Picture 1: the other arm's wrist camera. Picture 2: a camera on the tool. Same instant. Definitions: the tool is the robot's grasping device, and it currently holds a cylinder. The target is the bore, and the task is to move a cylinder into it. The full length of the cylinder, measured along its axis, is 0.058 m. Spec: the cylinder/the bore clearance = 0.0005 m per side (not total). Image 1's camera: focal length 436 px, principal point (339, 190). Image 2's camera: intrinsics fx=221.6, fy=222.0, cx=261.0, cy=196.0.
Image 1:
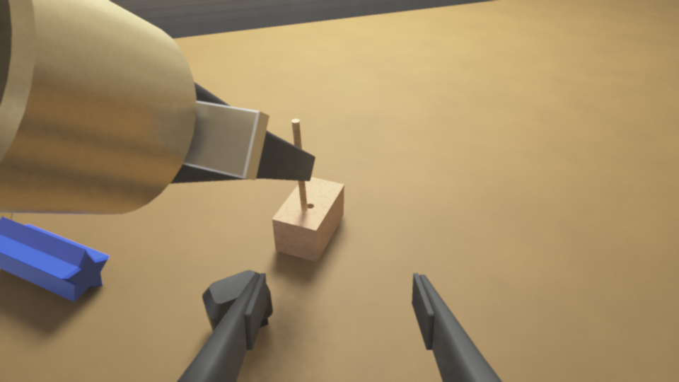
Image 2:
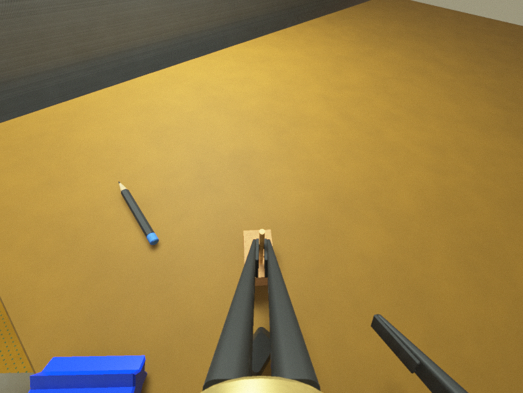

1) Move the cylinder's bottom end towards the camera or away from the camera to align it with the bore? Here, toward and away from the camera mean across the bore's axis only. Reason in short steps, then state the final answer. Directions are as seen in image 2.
Image 2: lower end at (260, 262), bore at (261, 256)
Image 1: lower end at (304, 209), bore at (309, 206)
Let g be the gap along the axis, d the offset away from image 2's camera, and s the offset to the right in image 2
s ≈ 0.5 mm
In image 2 it looks -5.0 mm out along the axis: 0.39 g + 0.92 d = -5.0
In image 1 it looks -1.9 mm out along the axis: 0.78 g + 0.49 d - 0.39 s = -1.9
Solving: g = 1.7 mm, d = -6.1 mm
So: Away
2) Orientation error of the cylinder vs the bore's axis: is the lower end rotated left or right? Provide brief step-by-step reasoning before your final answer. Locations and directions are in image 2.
Lower end at (260, 262)
50 mm back along its center line: (261, 236)
If it were straight, that would be at (265, 236)
The difference has a component of 3.3 px left
At about 1.37 px/mm, that's 3.3 / 1.37 = 2.4 mm
Its rear end leans asin(2.4 / 50) = 3° that way, so its lower end points right
So: Right
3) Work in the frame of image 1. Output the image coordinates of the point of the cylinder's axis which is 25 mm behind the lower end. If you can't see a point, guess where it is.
(300, 174)
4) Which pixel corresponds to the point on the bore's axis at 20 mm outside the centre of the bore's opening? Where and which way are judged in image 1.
(308, 178)
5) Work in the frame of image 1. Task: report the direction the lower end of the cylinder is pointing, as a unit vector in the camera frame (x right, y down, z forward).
[0.03, 0.81, 0.58]
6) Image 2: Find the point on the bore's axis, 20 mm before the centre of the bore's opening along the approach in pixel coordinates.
(262, 247)
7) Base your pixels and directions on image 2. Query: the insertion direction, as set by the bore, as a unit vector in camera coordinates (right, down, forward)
[-0.07, 0.61, 0.79]
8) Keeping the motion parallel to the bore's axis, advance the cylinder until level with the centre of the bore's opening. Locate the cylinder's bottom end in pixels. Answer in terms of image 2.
(260, 263)
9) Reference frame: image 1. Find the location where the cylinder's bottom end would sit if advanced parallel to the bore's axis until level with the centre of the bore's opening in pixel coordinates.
(304, 211)
